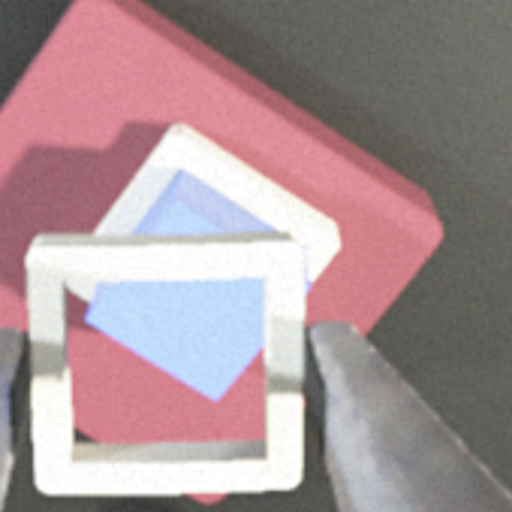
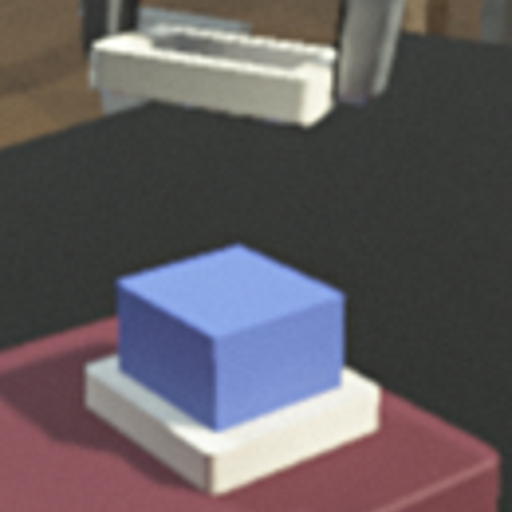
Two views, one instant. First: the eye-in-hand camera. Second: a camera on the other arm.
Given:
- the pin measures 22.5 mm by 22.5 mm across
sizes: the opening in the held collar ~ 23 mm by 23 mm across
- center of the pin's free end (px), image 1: (196, 304)
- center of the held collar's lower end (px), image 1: (166, 355)
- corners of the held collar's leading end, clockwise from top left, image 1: (32, 234), (296, 228), (294, 464), (42, 469)
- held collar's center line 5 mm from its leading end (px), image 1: (167, 371)
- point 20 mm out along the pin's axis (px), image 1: (189, 373)
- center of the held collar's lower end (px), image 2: (224, 91)
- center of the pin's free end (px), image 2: (228, 288)
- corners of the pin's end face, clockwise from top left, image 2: (117, 281), (239, 246), (343, 295), (215, 337)
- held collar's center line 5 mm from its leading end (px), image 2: (228, 57)
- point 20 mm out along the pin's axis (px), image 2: (227, 152)
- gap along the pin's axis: 26.8 mm
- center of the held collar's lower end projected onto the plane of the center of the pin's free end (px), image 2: (225, 270)
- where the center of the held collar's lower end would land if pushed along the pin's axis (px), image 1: (180, 263)
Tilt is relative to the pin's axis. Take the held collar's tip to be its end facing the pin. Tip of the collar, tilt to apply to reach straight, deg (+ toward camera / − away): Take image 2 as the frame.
-5.3°
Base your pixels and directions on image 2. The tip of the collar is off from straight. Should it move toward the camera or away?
away
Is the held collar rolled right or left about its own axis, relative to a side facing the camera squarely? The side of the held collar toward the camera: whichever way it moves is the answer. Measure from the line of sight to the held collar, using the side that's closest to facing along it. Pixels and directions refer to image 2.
left
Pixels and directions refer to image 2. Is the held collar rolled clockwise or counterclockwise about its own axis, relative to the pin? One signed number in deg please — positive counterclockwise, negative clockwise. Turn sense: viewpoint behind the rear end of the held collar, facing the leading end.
35.4
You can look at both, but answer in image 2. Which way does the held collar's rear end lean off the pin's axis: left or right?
right
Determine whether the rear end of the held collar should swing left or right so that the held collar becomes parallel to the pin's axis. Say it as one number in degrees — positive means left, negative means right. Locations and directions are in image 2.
6.6
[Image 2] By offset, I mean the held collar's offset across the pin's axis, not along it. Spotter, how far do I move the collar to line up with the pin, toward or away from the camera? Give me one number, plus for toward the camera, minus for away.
+6.6 mm
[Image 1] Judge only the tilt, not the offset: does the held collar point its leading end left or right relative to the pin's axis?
left
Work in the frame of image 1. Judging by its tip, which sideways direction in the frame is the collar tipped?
Left
